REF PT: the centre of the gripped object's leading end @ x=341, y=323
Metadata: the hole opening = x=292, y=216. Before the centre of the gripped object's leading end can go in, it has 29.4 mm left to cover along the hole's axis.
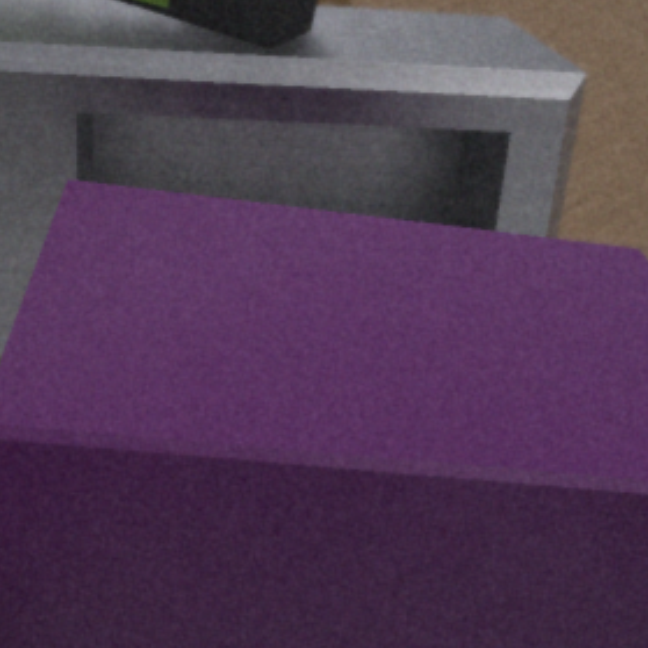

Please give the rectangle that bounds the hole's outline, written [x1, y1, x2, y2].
[76, 112, 510, 307]

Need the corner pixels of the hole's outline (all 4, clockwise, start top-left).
x=76, y=112, x=510, y=132, x=483, y=307, x=76, y=299

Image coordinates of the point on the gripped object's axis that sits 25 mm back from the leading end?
x=388, y=557

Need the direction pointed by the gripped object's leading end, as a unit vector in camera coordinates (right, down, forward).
[-0.08, -0.39, 0.92]

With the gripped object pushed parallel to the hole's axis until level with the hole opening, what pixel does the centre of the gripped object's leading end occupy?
x=303, y=189

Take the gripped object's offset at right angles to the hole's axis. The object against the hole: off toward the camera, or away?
toward the camera

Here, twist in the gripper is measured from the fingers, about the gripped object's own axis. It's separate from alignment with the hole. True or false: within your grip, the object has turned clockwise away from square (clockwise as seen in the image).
True

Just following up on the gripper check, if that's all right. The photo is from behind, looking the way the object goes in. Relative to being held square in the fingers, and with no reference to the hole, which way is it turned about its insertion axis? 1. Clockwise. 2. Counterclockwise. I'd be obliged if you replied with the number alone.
1

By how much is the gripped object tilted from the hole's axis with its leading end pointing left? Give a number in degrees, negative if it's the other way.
-2

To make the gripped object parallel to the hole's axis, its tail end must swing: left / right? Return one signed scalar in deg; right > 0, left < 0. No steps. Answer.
2

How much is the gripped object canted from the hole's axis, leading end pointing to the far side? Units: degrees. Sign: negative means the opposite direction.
-2

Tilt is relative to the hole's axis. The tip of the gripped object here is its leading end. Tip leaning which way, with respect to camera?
Toward the camera.

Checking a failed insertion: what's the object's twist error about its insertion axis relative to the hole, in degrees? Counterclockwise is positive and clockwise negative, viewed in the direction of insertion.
-5°

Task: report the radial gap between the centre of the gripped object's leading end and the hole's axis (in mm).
3.1 mm
